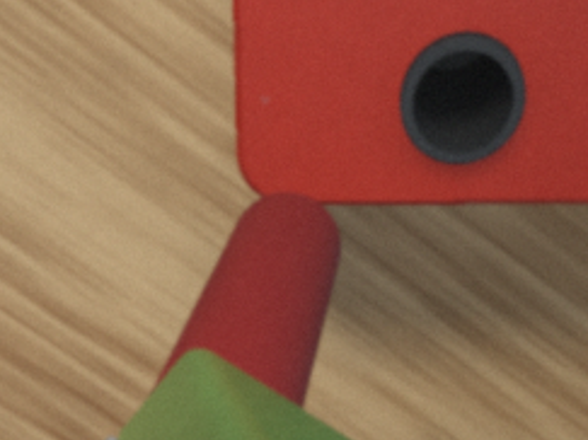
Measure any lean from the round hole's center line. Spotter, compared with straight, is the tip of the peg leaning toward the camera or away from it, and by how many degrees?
Away from the camera, 5°
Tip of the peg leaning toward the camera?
No
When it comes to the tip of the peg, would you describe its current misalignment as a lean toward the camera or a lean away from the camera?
Away
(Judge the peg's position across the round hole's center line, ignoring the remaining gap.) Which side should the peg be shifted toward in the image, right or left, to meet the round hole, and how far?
Right, 18.4 mm
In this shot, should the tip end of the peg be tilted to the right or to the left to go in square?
It should be tilted to the left.
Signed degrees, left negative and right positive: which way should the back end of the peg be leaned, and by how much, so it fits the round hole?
+2°
